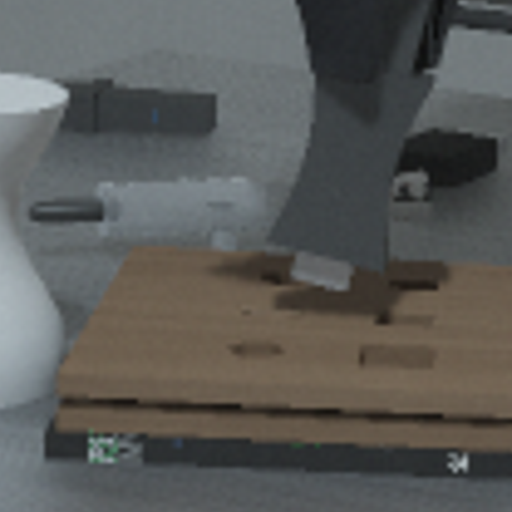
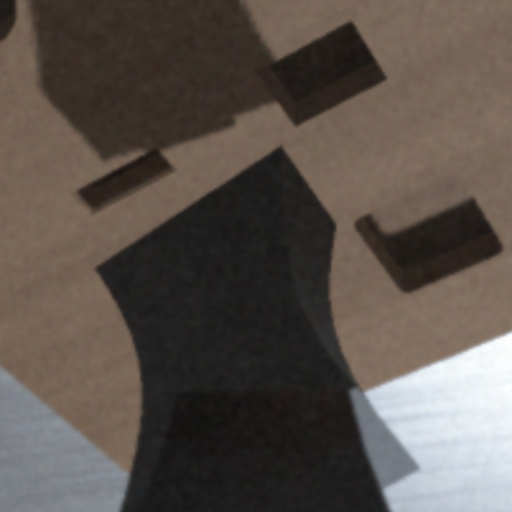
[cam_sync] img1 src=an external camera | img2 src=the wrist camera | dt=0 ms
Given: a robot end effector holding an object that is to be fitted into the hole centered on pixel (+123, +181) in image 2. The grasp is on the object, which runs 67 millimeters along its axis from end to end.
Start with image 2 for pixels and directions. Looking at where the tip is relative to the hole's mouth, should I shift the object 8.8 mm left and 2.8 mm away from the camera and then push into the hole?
No. Tilt the object's rear end 7° left and 10° away from the camera, pivoting on its tip. Then make that move, and slide it straight in.
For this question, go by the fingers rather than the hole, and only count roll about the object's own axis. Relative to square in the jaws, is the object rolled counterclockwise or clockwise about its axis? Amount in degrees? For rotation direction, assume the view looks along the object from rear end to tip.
Counterclockwise, 30°
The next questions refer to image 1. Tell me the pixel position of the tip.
(319, 283)
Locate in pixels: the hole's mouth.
(270, 312)
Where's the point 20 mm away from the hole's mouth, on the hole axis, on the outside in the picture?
(273, 203)
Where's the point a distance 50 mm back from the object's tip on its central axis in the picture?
(389, 11)
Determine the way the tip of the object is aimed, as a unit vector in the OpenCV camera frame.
[-0.28, 0.94, 0.19]
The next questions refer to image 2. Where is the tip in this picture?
(209, 213)
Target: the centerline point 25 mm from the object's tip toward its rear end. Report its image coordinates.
(242, 369)
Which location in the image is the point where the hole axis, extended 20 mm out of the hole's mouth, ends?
(108, 321)
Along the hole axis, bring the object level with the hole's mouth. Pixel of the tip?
(211, 169)
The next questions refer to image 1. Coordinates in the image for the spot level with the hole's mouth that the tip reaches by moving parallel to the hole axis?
(317, 320)
